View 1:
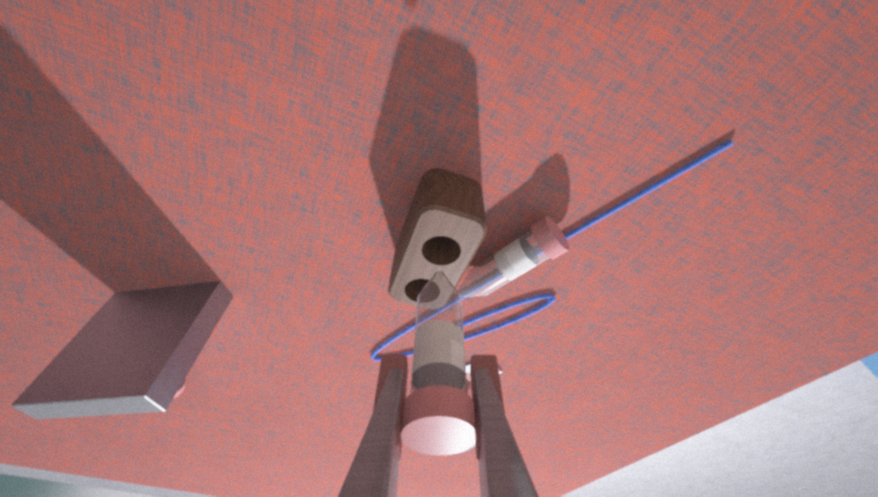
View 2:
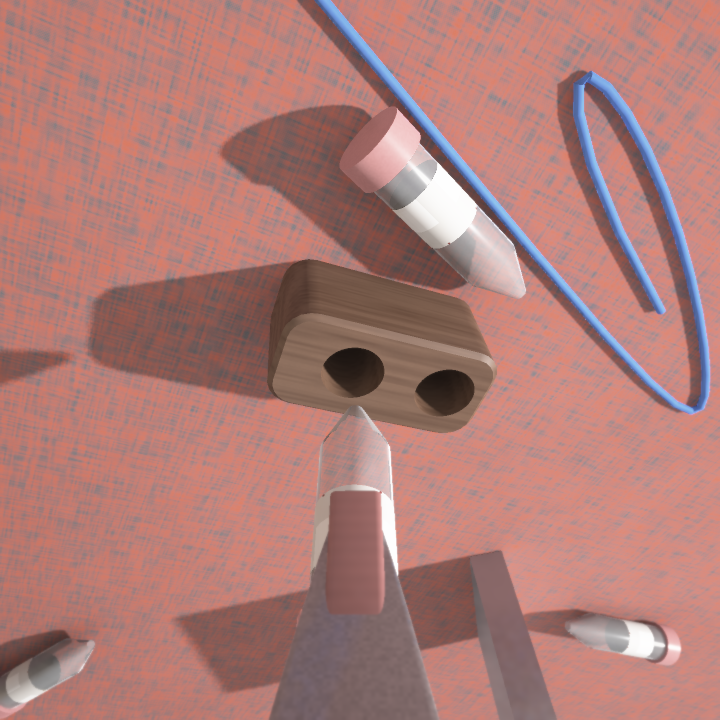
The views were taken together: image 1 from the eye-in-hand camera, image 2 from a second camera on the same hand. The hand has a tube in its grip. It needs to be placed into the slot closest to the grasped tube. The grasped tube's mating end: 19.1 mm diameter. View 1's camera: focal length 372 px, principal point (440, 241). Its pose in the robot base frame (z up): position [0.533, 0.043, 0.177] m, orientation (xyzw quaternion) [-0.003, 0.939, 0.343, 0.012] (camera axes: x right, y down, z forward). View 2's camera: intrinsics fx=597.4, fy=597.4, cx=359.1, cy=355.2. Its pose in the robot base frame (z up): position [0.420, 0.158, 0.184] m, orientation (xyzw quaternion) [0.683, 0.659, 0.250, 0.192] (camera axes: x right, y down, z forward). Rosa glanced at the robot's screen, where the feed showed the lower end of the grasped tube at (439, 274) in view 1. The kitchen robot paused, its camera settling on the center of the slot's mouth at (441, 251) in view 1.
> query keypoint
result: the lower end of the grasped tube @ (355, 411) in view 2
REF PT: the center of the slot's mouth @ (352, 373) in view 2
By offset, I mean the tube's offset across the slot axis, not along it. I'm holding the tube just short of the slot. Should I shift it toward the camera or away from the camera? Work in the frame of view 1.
I should shift it away from the camera.
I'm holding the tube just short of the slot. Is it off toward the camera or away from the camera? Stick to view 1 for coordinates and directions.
It's off toward the camera.
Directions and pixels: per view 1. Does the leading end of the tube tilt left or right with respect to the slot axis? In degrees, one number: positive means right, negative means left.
-1.3
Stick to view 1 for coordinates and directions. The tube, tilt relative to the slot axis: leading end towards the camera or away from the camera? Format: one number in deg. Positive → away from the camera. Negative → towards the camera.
5.2
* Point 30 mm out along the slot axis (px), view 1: (439, 295)
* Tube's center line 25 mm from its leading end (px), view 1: (439, 313)
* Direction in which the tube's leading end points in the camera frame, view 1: [0.00, -0.57, 0.82]
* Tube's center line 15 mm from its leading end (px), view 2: (355, 447)
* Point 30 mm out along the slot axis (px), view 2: (361, 440)
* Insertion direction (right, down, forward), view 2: [-0.09, -0.59, 0.80]
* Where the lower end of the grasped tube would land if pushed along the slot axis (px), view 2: (350, 374)
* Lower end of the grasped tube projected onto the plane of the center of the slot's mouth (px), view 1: (440, 250)
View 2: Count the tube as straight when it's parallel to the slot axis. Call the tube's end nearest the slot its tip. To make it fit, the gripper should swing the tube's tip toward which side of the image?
Left
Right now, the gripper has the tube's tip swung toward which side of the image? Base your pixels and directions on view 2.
Right
